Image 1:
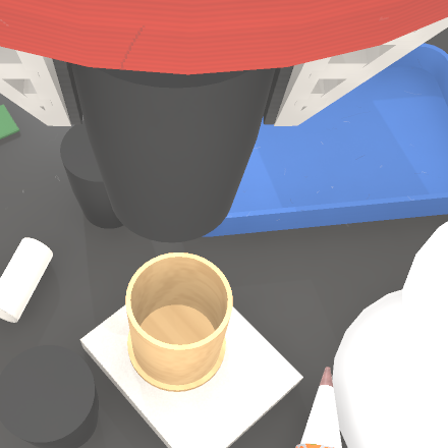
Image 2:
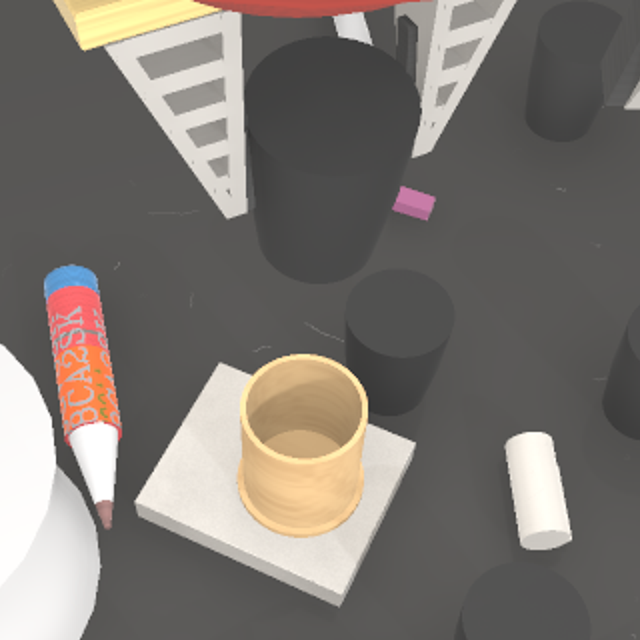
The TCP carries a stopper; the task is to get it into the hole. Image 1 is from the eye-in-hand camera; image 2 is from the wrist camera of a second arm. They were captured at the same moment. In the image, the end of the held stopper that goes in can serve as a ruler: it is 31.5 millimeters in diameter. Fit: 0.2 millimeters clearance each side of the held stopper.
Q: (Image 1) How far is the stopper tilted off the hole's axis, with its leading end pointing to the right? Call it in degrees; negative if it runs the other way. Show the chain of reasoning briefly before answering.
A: Leading end at [171, 192]
20 mm back along its center line: [172, 117]
If it were straight, that would be at [172, 125]
The difference has a component of 0.4 px to the left
At about 5.54 px/mm, that's 0.4 / 5.54 = 0.1 mm
Its top leans asin(0.1 / 20) = 0° that way
=> 0

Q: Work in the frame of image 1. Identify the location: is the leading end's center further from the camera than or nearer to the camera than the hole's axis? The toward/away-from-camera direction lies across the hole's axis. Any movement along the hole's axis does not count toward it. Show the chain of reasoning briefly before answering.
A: Image 1: leading end at [171, 192], hole at [179, 299]
Image 2: leading end at [316, 233], hole at [304, 407]
Let g be the gap along the axis, d the offset away from image 1's camera, and s the offset to the right in image 1
s ≈ -3.2 mm
In image 1 it looks 22.7 mm out along the axis: 0.42 g + 0.91 d + 0.02 s = 22.7
In image 2 it looks 38.5 mm out along the axis: 0.52 g - 0.78 d - 0.35 s = 38.5
Solving: g = 64.6 mm, d = -4.8 mm
=> nearer

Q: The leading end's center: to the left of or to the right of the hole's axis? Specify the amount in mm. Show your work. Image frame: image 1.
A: Leading end at [171, 192], hole at [179, 299]
Gap along the axis ≈ 64.4 mm
Pushed straight in, it lands at [168, 312]
Its miss has a component of 9.7 px to the left
Scale that way ≈ 3.06 px/mm
Offset = 9.7 / 3.06 = 3.2 mm
=> 3.2 mm left

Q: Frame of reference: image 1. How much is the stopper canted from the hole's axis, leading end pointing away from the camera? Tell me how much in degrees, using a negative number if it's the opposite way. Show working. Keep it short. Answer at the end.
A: Leading end at [171, 192]
20 mm back along its center line: [172, 117]
If it were straight, that would be at [172, 125]
The difference has a component of 7.6 px further from the camera
At about 4.32 px/mm, that's 7.6 / 4.32 = 1.8 mm
Its top leans asin(1.8 / 20) = 5° that way, so its leading end points nearer to the camera
=> -5
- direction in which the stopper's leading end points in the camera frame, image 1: [0.00, 0.47, 0.88]
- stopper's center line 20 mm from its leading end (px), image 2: [323, 174]
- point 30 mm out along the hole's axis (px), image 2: [307, 344]
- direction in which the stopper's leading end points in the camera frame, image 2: [-0.03, 0.39, 0.92]
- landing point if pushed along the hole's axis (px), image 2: [308, 390]

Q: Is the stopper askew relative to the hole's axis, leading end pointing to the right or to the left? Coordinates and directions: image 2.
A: left

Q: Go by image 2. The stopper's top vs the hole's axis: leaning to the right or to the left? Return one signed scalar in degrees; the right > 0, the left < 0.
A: 2
